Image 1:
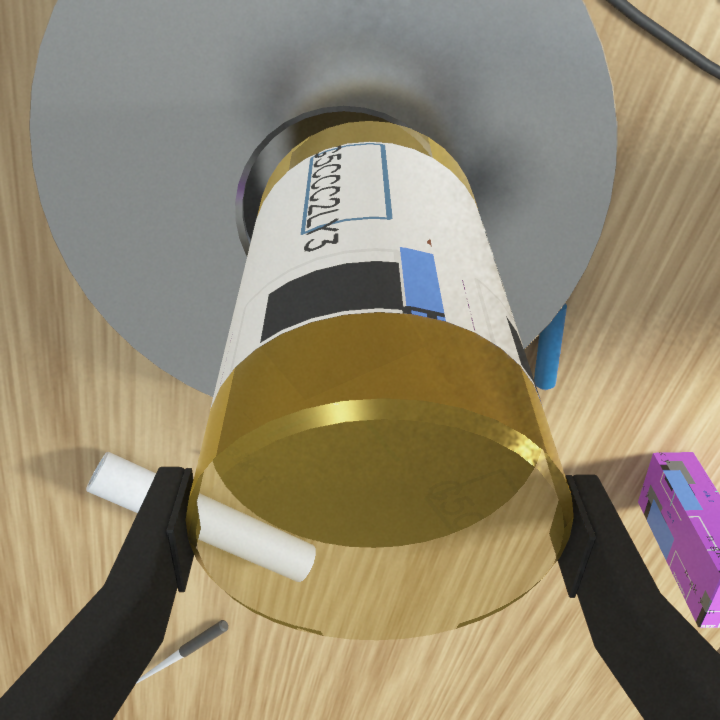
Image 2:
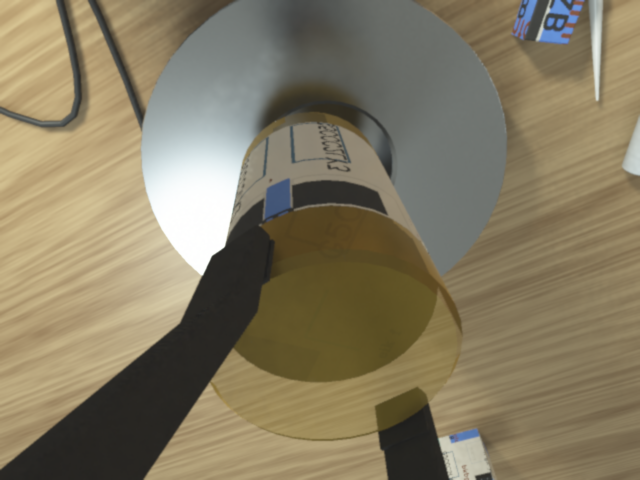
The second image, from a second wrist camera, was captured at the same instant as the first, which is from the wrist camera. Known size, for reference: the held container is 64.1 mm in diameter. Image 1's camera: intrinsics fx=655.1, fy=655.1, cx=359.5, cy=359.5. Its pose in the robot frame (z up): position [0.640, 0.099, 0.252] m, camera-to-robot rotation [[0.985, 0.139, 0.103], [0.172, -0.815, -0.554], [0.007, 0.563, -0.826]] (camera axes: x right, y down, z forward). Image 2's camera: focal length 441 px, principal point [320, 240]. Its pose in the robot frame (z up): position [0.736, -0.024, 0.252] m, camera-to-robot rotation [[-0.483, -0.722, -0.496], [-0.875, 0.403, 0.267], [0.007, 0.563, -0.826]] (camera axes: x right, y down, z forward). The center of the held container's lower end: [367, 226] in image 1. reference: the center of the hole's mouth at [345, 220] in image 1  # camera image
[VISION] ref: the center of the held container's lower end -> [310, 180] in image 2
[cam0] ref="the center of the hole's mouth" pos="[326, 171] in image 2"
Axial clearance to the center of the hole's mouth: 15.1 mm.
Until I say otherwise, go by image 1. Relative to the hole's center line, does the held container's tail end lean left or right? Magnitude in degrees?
0°
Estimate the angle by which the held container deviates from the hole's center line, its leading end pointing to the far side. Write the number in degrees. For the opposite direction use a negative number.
-5
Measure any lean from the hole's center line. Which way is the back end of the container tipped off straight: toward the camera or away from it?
The back end is tipped away from the camera.
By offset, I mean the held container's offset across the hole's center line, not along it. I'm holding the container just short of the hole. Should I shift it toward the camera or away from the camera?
I should shift it away from the camera.
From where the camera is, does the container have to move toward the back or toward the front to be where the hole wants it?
back
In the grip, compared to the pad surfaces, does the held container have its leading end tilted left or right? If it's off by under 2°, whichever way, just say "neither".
neither
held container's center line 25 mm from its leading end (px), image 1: [369, 270]
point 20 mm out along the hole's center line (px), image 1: [344, 246]
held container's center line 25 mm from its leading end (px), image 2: [313, 204]
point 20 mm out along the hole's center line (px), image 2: [326, 191]
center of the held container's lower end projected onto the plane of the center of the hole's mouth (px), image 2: [310, 166]
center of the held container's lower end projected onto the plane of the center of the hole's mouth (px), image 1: [366, 207]
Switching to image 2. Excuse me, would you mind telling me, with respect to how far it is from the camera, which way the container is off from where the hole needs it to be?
Too near the camera
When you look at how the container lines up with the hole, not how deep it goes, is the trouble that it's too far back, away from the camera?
No
